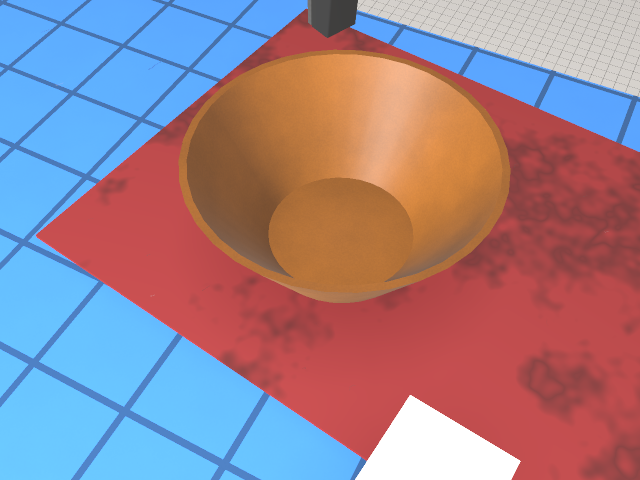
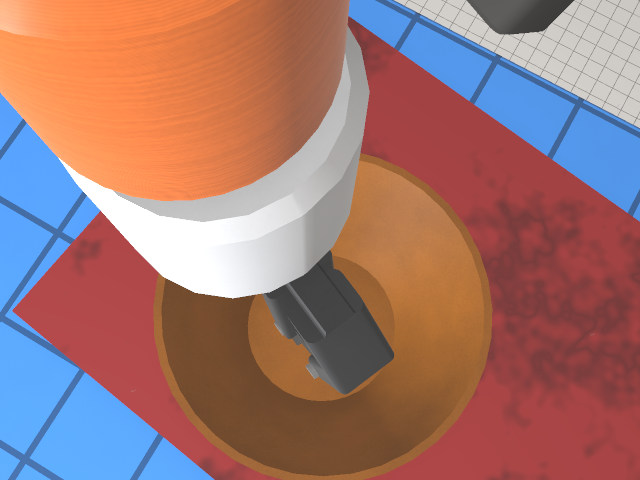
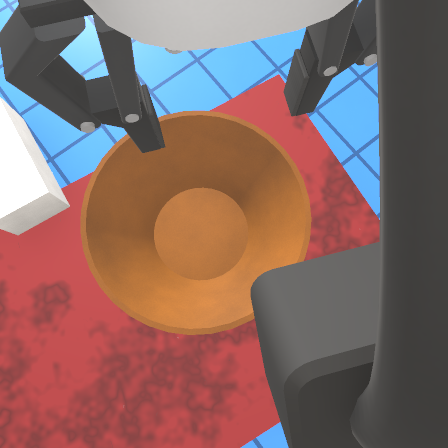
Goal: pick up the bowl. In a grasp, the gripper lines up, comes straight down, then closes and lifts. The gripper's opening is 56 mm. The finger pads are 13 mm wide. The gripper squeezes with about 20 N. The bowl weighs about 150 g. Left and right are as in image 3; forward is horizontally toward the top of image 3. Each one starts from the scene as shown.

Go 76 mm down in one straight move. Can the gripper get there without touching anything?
Yes

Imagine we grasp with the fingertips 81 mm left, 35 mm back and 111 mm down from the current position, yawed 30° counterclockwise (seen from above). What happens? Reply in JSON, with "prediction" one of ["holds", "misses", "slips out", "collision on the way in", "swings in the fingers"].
{"prediction": "swings in the fingers"}
